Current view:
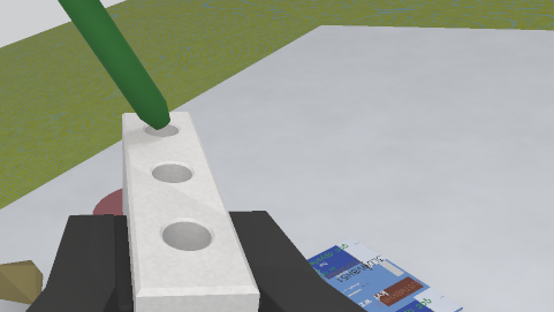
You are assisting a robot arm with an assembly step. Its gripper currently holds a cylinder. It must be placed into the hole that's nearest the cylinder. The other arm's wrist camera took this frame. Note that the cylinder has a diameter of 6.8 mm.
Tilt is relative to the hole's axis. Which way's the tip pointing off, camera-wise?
Away from the camera.
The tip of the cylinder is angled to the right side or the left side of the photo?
It is angled to the right side.
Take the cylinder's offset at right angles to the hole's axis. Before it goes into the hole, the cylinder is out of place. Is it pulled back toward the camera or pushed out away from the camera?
Pulled back
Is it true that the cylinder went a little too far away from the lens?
No
